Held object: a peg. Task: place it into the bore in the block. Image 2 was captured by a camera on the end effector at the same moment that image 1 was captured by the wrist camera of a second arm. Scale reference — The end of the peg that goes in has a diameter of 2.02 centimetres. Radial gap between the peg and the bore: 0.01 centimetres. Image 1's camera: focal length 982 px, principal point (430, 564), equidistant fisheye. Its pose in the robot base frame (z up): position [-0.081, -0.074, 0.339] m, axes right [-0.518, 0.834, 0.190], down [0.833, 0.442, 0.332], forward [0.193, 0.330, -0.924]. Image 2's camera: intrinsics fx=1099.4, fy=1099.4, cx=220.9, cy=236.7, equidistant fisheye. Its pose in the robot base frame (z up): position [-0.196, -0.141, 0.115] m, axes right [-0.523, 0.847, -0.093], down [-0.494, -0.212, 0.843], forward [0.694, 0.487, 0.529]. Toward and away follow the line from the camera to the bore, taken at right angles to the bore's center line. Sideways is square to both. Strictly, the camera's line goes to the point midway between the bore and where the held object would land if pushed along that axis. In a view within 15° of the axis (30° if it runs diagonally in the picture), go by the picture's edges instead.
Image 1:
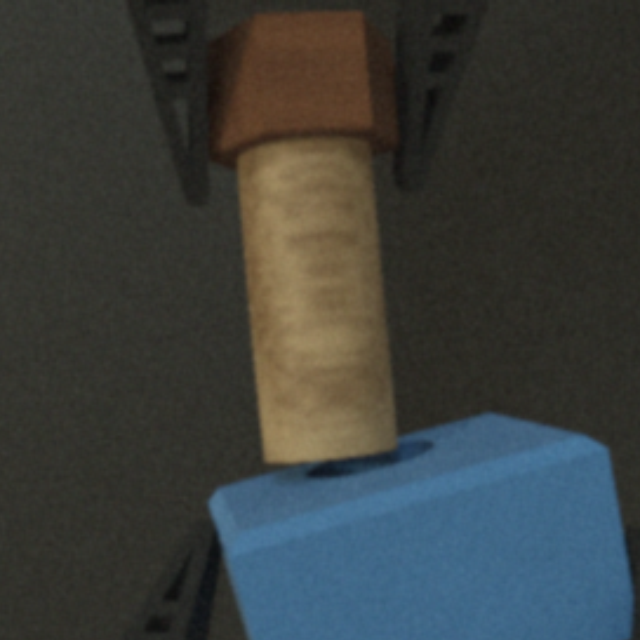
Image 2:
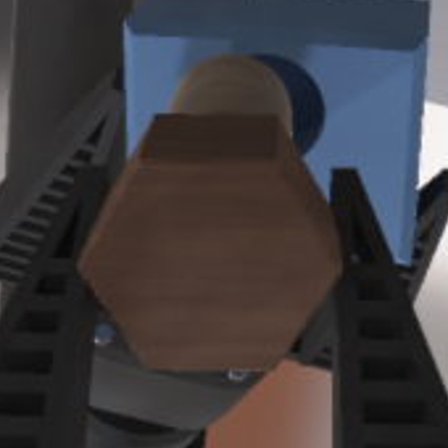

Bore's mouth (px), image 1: (370, 458)
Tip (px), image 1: (331, 453)
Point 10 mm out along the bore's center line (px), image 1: (354, 395)
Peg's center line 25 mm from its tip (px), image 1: (315, 289)
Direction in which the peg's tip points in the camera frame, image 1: [0.09, 0.98, 0.20]
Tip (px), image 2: (231, 112)
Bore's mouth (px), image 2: (265, 111)
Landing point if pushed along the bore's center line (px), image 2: (233, 107)
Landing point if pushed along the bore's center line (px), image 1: (335, 468)
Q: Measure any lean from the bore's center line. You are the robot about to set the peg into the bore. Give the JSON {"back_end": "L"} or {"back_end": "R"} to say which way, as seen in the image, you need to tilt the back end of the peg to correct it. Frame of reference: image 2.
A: {"back_end": "L"}
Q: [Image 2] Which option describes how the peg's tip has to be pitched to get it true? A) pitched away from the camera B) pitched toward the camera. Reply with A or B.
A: B
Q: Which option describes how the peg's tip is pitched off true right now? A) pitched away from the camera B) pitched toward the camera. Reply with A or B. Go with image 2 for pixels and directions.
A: A
